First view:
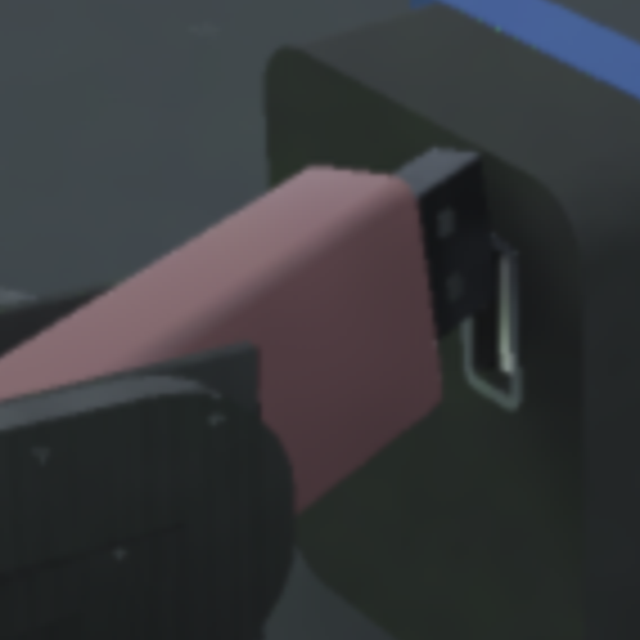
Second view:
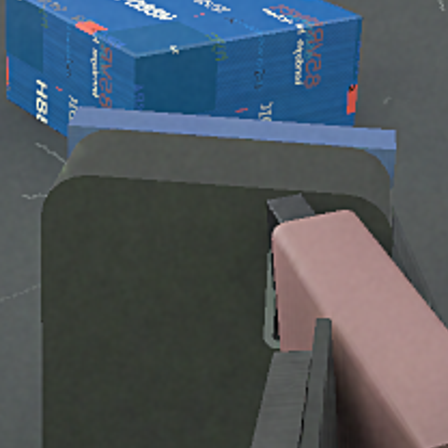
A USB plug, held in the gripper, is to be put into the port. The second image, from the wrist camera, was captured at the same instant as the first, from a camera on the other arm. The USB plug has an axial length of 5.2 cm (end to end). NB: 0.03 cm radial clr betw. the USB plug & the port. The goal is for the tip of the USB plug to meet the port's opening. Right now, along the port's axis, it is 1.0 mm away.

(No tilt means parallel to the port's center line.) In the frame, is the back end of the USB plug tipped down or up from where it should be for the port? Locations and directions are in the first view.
down
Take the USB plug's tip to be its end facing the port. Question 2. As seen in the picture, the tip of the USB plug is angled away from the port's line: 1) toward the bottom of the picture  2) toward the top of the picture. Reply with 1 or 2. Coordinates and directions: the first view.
2
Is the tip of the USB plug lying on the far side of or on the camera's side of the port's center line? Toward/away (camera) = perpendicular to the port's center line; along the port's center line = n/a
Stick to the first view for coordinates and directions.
Camera's side
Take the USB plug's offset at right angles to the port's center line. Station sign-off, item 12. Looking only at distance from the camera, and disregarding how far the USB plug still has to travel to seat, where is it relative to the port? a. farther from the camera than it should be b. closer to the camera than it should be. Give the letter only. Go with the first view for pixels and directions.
b
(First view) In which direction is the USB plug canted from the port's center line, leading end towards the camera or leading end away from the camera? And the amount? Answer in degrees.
17.5 degrees away
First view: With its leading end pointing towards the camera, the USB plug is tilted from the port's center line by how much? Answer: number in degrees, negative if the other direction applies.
-17.5
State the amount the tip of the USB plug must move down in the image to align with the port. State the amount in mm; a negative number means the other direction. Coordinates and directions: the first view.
7.5
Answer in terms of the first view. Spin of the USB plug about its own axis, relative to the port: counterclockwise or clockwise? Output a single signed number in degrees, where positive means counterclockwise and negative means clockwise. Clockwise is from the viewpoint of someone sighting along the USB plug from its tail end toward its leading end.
7.3
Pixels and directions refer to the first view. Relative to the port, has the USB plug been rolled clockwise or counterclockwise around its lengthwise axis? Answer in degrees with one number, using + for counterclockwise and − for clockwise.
7.3
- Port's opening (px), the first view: (490, 316)
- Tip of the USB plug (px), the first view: (466, 222)
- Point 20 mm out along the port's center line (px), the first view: (271, 400)
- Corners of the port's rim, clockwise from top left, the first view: (469, 233), (509, 256), (511, 398), (472, 374)
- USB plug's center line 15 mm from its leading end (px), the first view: (352, 301)
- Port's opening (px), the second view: (295, 296)
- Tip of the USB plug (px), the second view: (286, 241)
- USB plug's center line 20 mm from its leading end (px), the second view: (340, 322)
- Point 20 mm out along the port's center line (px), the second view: (285, 385)
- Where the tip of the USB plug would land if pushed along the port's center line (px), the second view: (287, 237)
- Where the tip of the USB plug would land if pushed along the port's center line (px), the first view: (477, 218)
